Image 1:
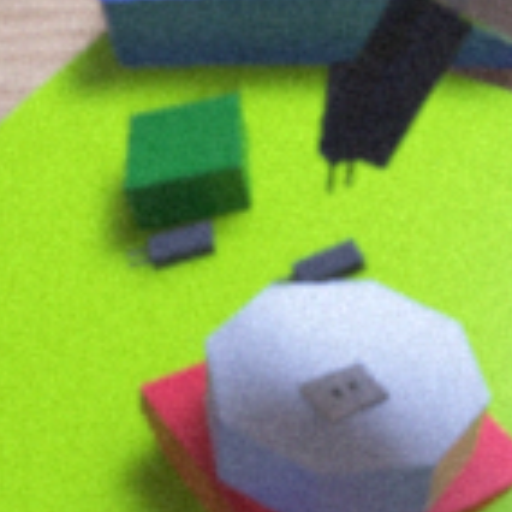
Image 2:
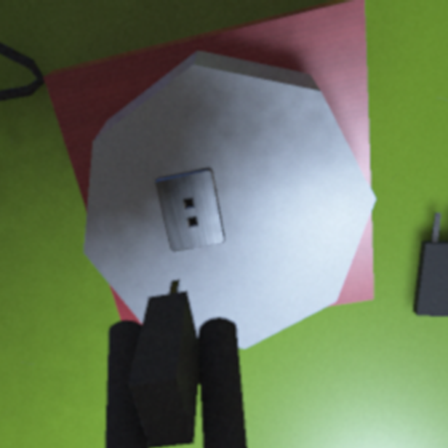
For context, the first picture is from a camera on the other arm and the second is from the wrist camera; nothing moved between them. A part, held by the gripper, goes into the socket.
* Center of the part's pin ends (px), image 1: (339, 189)
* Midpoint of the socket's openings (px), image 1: (345, 388)
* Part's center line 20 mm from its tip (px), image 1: (351, 112)
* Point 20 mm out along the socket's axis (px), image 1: (353, 331)
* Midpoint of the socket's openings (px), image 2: (190, 212)
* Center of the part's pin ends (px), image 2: (179, 297)
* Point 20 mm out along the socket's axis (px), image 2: (185, 243)
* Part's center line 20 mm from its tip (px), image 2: (169, 364)
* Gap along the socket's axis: 63 mm
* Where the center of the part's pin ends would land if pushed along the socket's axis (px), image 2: (197, 178)
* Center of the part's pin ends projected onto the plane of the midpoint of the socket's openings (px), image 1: (311, 391)
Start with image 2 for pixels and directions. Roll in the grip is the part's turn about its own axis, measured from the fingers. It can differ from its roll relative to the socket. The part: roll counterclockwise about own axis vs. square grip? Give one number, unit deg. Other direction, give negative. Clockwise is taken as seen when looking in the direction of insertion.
11
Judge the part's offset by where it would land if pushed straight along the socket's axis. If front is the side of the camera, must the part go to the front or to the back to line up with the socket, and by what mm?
To the back, 9 mm.
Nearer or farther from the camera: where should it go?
farther
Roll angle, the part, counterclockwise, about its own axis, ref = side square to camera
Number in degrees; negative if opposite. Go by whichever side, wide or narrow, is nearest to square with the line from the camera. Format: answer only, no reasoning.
20
